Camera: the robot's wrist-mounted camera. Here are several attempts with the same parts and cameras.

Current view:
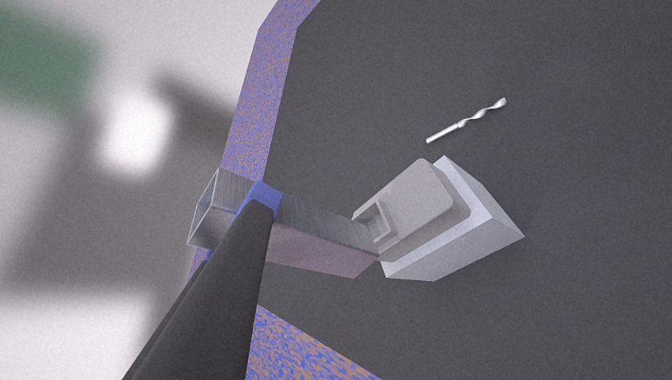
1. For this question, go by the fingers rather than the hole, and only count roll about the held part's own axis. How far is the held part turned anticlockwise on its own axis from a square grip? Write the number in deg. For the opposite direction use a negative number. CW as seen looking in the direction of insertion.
11
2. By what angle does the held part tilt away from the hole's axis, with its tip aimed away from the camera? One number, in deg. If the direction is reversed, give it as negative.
-2
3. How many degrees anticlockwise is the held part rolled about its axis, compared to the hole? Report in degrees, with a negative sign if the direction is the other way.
8
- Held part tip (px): [359, 251]
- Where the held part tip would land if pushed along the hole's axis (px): [382, 255]

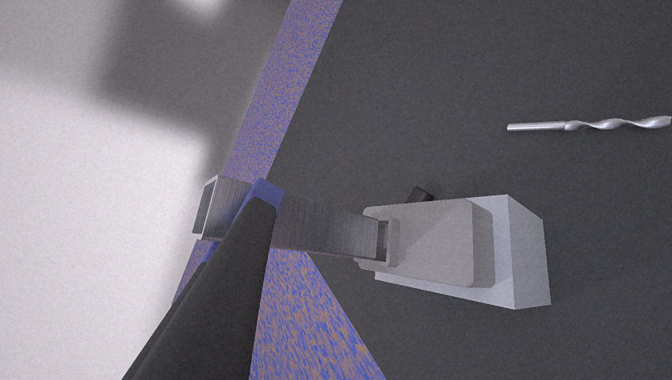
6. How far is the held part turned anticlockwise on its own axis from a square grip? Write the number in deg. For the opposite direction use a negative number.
-28
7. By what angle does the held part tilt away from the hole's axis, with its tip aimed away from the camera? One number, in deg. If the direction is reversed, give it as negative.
0
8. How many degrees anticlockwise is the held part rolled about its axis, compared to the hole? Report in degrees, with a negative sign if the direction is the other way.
0
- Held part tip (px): [362, 238]
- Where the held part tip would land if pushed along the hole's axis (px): [371, 240]

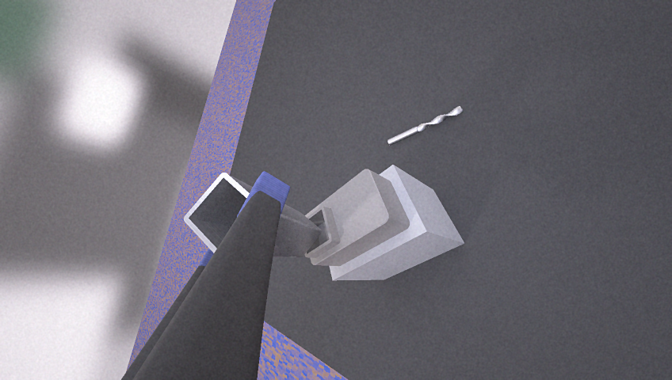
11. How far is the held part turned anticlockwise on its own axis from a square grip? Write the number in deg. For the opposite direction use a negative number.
22
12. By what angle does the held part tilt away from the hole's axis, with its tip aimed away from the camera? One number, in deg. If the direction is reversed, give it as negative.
33
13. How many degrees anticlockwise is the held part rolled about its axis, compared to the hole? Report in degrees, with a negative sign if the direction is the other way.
29
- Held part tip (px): [300, 233]
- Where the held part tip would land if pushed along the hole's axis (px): [309, 235]

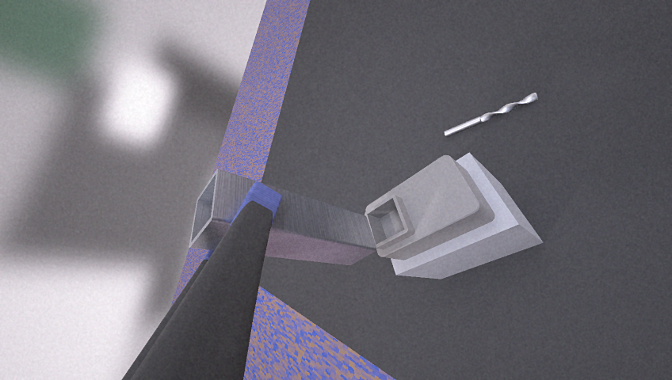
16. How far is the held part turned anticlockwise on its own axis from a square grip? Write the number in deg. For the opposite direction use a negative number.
0
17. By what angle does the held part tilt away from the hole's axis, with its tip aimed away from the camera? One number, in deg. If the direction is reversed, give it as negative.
0
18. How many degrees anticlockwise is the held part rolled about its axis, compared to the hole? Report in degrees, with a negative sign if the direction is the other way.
2
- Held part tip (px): [357, 240]
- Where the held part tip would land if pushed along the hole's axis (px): [380, 245]

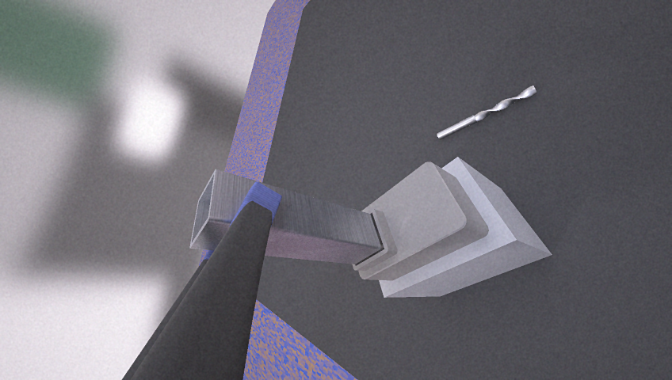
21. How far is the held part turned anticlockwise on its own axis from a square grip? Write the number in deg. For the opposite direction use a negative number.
0
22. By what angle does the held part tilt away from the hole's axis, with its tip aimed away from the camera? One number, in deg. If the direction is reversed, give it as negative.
0
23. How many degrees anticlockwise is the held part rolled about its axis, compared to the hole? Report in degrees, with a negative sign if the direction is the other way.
0
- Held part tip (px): [361, 238]
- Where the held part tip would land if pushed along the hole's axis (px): [363, 239]

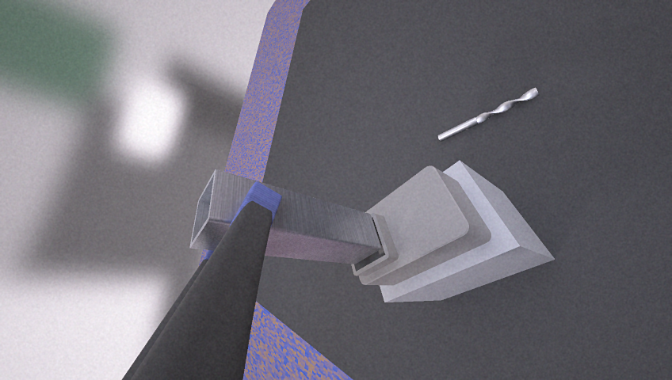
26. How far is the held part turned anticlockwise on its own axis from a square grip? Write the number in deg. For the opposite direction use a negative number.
0
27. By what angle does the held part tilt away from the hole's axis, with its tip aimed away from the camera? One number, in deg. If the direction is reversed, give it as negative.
0
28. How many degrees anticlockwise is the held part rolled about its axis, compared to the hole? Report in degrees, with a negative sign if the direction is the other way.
0
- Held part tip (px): [361, 238]
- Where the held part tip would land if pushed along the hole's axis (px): [363, 239]

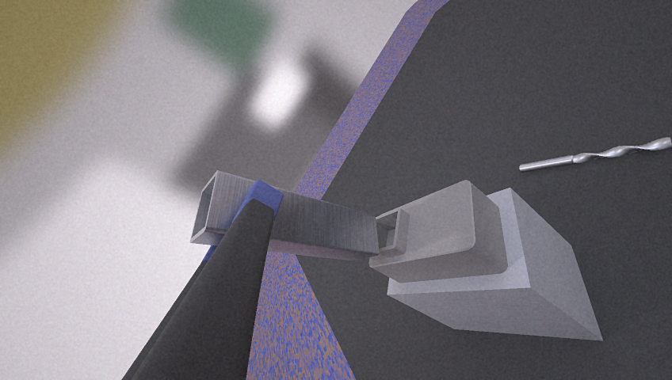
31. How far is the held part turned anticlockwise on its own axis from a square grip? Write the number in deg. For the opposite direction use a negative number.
-15
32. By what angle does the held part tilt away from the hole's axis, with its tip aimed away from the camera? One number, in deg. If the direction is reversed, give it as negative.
17
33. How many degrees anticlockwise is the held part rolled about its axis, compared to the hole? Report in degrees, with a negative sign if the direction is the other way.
1
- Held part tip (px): [362, 238]
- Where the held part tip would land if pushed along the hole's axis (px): [379, 248]

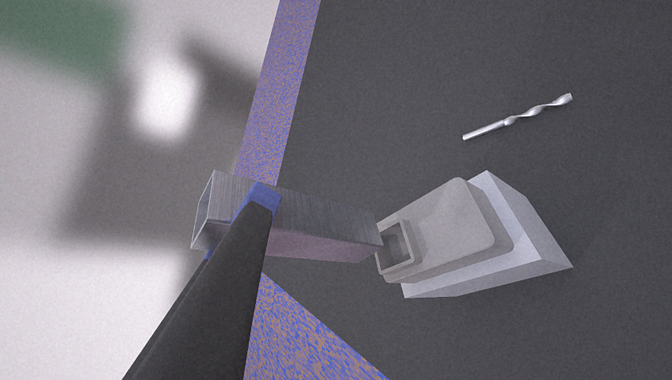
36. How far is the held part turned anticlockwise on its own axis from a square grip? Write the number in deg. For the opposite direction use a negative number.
0
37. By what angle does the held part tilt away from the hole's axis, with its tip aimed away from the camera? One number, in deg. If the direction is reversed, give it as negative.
0
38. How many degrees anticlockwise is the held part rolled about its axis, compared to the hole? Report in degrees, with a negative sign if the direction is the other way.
5
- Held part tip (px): [364, 237]
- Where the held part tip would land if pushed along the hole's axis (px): [388, 241]
